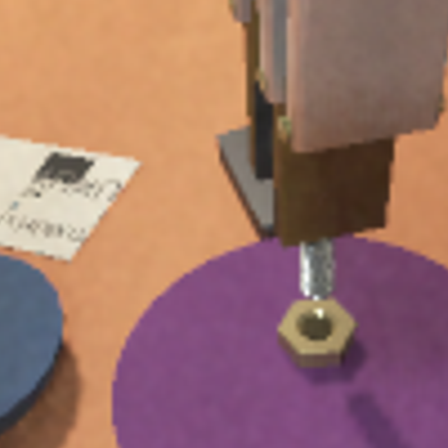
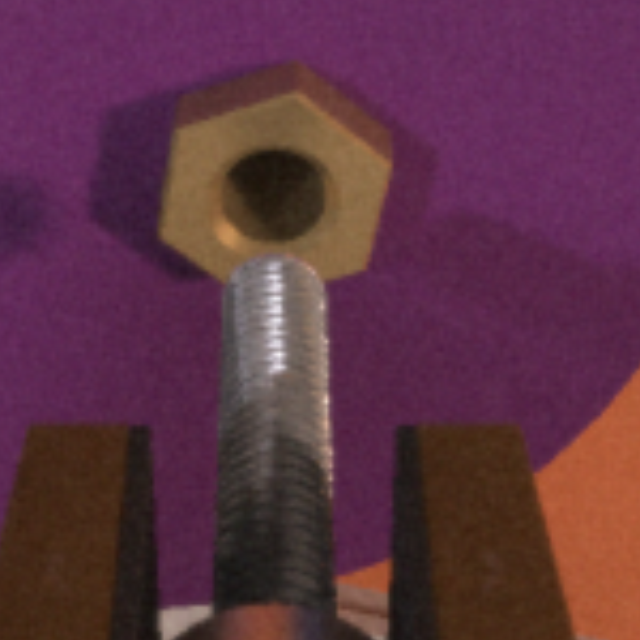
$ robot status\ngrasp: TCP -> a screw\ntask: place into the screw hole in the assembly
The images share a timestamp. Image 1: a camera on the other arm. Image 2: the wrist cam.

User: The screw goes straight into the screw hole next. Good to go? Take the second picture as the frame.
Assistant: Yes. It's lined up and straight, so slide it straight in.
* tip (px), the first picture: (317, 289)
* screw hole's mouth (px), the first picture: (317, 325)
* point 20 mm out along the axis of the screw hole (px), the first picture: (317, 271)
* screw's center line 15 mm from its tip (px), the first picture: (317, 246)
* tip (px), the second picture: (274, 294)
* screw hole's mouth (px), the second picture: (273, 203)
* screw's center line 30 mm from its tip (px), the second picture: (274, 555)
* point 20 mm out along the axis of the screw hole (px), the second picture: (273, 344)
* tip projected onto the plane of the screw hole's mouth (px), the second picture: (274, 202)
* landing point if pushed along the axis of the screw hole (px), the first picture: (316, 324)
